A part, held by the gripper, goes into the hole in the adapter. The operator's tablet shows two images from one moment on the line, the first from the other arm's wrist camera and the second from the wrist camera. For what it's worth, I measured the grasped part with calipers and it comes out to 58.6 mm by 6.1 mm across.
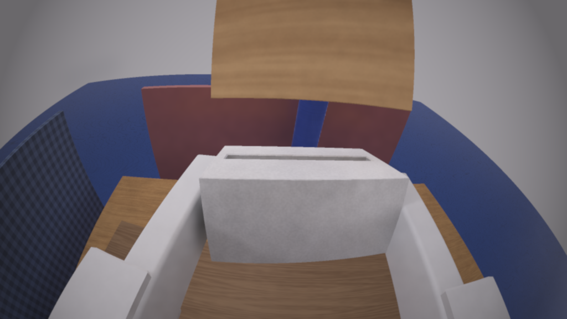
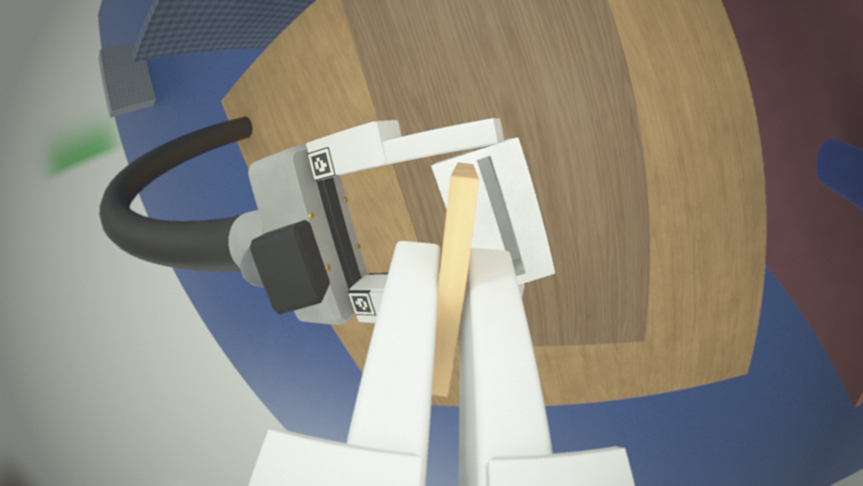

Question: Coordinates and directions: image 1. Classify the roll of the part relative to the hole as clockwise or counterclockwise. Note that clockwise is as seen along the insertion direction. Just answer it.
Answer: Clockwise
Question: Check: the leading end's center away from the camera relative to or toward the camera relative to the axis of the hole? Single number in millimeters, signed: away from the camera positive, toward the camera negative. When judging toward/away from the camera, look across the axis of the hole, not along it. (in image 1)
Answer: -20.7
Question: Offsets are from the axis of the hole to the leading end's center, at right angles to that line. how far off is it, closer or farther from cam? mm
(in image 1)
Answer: closer, 20.7 mm
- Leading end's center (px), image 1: (302,99)
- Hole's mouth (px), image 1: (302,157)
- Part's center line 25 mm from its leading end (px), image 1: (305,15)
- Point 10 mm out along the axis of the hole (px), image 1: (303,132)
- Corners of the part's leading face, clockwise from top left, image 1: (210,98), (221,98), (406,110), (411,111)
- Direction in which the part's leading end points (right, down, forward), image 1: [-0.04, 0.96, 0.28]
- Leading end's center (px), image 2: (457,236)
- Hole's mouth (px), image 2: (503,219)
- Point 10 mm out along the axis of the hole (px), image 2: (505,224)
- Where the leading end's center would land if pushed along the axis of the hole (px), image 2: (458,223)
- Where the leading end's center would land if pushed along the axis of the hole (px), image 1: (297,175)
